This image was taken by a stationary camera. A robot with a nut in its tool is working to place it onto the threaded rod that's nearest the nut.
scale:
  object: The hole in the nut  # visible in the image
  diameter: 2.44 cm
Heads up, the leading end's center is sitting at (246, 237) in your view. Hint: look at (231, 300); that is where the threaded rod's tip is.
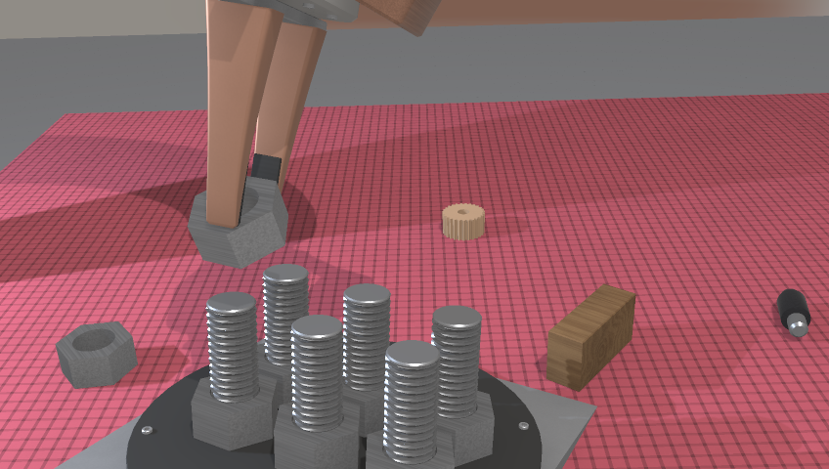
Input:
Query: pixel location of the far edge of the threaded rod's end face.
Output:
(231, 291)

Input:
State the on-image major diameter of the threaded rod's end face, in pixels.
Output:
47

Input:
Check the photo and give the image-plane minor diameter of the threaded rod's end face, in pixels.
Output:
19

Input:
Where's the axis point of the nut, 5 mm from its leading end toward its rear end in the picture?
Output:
(243, 229)

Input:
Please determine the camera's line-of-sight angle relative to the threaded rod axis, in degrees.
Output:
66

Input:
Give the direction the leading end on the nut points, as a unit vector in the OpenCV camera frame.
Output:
[0.19, 0.75, 0.63]

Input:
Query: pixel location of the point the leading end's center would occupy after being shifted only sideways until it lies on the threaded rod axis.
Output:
(228, 236)

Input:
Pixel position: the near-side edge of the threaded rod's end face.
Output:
(231, 310)

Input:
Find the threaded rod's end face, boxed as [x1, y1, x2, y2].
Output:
[207, 291, 254, 310]

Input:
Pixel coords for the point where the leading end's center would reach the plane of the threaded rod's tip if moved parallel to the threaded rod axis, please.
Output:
(249, 302)

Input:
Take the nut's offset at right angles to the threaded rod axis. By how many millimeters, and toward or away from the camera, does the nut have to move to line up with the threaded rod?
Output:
3.0 mm away from the camera.

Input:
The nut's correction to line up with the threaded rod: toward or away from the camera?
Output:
Away

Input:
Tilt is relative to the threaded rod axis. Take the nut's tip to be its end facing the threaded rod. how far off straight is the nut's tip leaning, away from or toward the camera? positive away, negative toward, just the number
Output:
+17°

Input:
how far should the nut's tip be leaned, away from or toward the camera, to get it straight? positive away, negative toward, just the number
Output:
-17°

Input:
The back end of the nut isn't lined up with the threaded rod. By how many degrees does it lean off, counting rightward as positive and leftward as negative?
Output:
-16°
